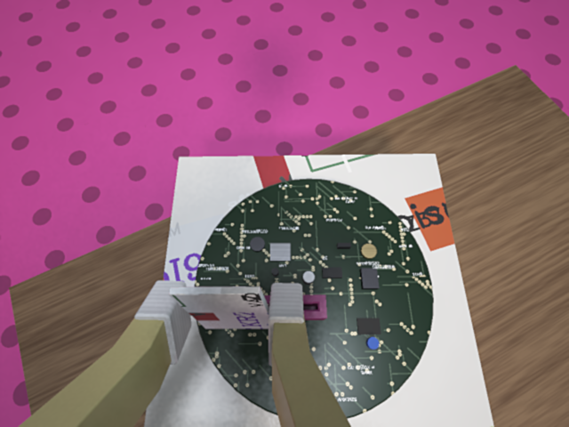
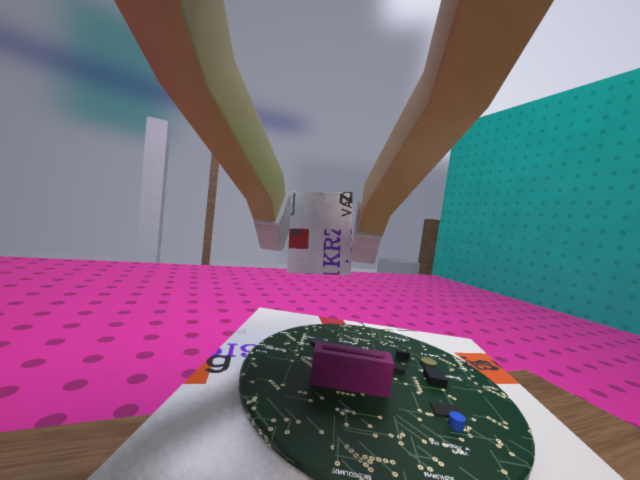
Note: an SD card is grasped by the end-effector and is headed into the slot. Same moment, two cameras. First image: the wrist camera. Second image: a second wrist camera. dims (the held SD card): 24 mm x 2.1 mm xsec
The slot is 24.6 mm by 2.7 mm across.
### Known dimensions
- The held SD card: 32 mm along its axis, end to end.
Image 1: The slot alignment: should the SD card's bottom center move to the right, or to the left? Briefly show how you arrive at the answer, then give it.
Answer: Bottom at [240, 325], slot at [290, 306]
Gap along the axis ≈ 31.9 mm
Pushed straight in, it lands at [250, 329]
Its miss has a component of 39.7 px to the left
Scale that way ≈ 2.29 px/mm
Offset = 39.7 / 2.29 = 17.3 mm
Answer: right
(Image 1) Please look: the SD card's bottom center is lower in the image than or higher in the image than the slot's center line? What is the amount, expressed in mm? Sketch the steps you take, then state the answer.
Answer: Bottom at [240, 325], slot at [290, 306]
Gap along the axis ≈ 31.9 mm
Pushed straight in, it lands at [250, 329]
Its miss has a component of 22.6 px toward the bottom of the picture
Scale that way ≈ 2.4 px/mm
Offset = 22.6 / 2.4 = 9.4 mm
Answer: 9.4 mm lower
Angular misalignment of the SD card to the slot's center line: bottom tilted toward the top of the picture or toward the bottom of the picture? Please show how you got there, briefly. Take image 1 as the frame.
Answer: Bottom at [240, 325]
30 mm back along its center line: [215, 293]
If it were straight, that would be at [224, 319]
The difference has a component of 27.0 px toward the top of the picture
At about 4.02 px/mm, that's 27.0 / 4.02 = 6.7 mm
Its tail end leans asin(6.7 / 30) = 13° that way, so its bottom points toward the bottom of the picture
Answer: down
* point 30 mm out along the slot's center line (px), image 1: [291, 297]
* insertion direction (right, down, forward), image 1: [0.01, 0.37, 0.93]
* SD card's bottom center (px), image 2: [318, 274]
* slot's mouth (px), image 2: [353, 351]
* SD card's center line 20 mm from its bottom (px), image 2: [320, 222]
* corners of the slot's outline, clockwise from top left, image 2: [323, 345], [382, 355], [383, 358], [323, 348]
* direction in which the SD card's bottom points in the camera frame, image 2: [-0.04, 0.99, -0.16]
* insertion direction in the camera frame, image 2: [-0.12, 0.99, 0.07]
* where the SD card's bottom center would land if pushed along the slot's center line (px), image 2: [308, 355]
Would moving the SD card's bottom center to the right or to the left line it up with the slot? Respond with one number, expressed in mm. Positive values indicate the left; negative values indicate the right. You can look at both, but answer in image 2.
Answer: -17.3
